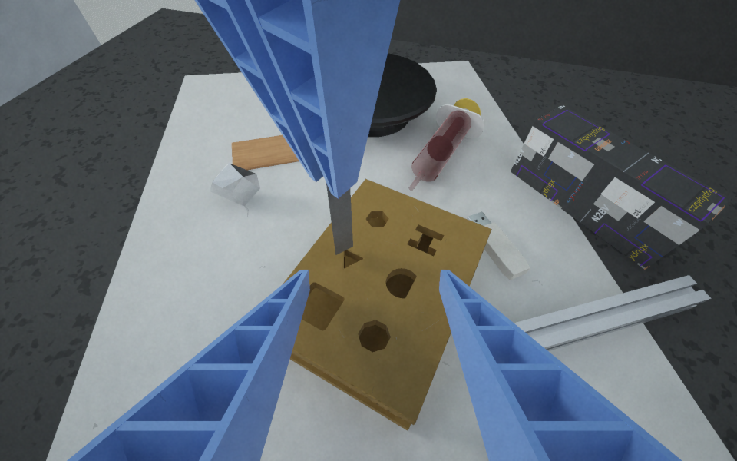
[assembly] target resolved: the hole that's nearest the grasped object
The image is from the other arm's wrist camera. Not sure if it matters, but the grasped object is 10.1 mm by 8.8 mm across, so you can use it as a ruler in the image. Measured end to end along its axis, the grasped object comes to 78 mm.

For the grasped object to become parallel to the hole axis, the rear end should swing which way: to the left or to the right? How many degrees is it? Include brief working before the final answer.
Tip at [341, 247]
30 mm back along its center line: [338, 209]
If it were straight, that would be at [338, 209]
The difference has a component of 0.1 px to the left
At about 2.29 px/mm, that's 0.1 / 2.29 = 0.0 mm
Its rear end leans asin(0.0 / 30) = 0° that way
Answer: 0°
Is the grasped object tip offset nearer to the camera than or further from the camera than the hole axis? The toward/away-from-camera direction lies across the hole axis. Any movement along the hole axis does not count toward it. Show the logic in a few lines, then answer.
Tip at [341, 247], hole at [350, 258]
Gap along the axis ≈ 6.7 mm
Pushed straight in, it lands at [342, 254]
Its miss has a component of 4.4 px further from the camera
Scale that way ≈ 1.61 px/mm
Offset = 4.4 / 1.61 = 2.7 mm
Answer: Further
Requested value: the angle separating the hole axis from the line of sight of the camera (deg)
32°
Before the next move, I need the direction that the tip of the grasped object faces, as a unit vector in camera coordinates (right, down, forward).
[-0.02, 0.60, 0.80]
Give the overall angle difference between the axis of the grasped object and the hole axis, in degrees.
0°
